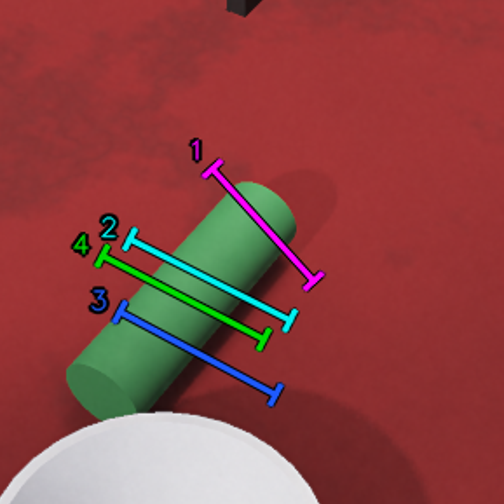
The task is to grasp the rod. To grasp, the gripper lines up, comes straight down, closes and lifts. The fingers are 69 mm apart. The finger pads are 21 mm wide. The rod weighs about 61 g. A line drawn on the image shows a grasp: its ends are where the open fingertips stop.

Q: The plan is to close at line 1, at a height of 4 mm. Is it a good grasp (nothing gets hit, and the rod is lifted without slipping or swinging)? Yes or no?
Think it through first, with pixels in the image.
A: Open fingertips: (212, 168) and (313, 281)
Way in: clear.
The fingers overlap it by 26 mm from their tips.
They meet a corner or a slope.
That's too steep for friction to hold.
Answer: No
